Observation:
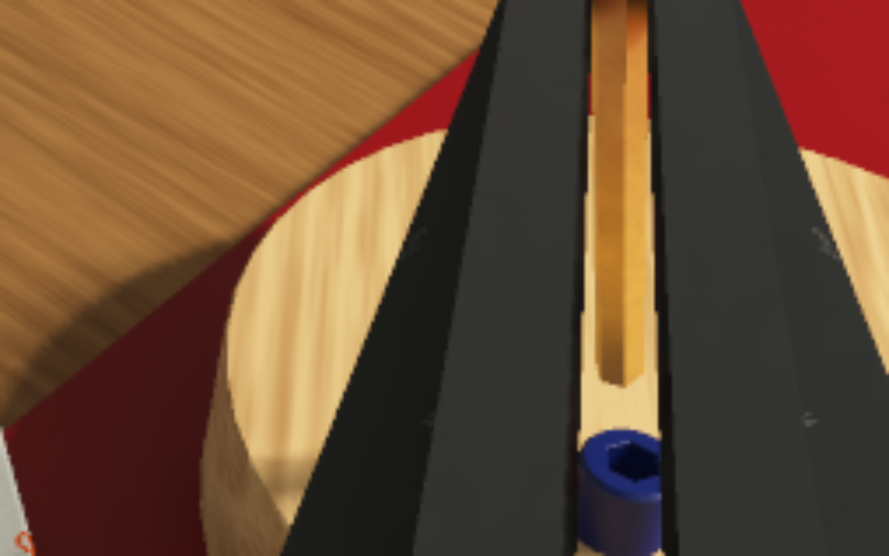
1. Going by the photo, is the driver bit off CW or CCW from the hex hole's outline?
It's off 9° CCW.
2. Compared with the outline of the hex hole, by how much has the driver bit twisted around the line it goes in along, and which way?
Anticlockwise, 9°.
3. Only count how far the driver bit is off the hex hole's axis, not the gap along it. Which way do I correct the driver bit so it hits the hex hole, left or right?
right
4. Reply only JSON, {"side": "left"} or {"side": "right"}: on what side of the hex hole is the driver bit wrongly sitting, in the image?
{"side": "left"}
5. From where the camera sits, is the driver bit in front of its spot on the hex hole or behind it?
behind
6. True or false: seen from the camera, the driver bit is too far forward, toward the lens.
False
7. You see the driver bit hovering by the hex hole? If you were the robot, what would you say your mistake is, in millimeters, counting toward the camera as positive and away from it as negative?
-4 mm
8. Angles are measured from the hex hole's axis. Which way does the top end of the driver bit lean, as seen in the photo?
Left
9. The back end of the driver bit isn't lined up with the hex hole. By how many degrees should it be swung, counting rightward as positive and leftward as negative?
+8°
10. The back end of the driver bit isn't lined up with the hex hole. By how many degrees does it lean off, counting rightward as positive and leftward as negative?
-8°
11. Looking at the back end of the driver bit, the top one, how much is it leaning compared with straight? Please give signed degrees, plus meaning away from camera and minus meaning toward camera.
-20°
